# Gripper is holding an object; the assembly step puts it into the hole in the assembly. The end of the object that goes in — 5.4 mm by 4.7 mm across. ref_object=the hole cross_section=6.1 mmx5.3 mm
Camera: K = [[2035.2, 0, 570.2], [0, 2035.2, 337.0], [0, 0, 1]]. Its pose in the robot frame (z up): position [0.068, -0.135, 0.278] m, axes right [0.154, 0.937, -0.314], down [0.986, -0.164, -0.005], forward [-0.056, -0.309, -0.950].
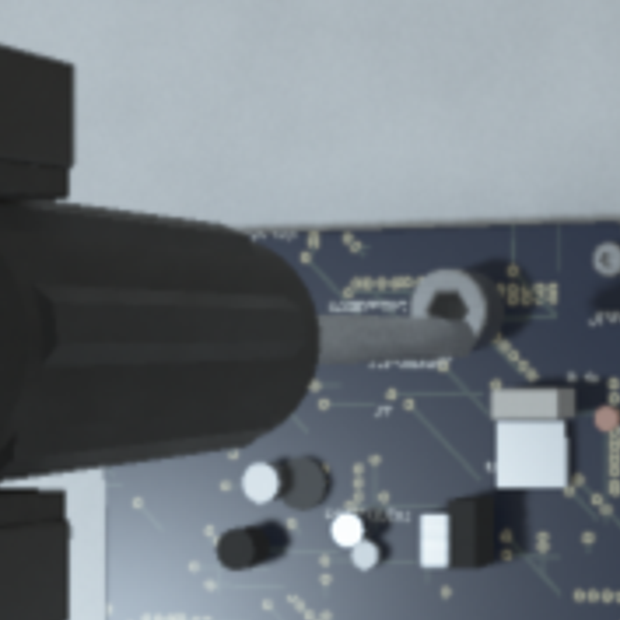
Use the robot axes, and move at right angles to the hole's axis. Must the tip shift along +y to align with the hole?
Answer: No
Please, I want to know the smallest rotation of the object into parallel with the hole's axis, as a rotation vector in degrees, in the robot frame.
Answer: [5, -1, 0]
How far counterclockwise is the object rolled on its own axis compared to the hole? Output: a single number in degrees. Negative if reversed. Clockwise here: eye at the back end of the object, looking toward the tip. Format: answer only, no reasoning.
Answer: -1.1
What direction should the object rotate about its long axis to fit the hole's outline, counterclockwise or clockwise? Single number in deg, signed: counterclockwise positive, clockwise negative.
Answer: 1.1
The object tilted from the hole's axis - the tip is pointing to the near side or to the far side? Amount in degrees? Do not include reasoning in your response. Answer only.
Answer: Far side, 5.6°
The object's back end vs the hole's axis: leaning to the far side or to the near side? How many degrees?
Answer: Near side, 5.6°
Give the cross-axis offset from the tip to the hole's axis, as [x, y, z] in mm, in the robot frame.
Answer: [-5.0, -6.0, 0.0]
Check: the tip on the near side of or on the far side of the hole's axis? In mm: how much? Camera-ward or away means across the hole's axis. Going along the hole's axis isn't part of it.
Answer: Near side, 6.9 mm
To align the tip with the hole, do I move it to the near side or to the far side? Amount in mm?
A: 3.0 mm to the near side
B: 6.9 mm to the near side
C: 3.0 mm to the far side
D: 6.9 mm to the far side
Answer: D
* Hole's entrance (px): (446, 310)
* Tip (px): (458, 338)
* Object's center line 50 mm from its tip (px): (332, 339)
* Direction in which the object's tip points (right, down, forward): [0.22, 0.00, 0.98]
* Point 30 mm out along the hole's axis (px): (358, 306)
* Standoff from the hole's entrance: 12.6 mm
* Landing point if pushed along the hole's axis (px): (492, 339)
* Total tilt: 5.6°
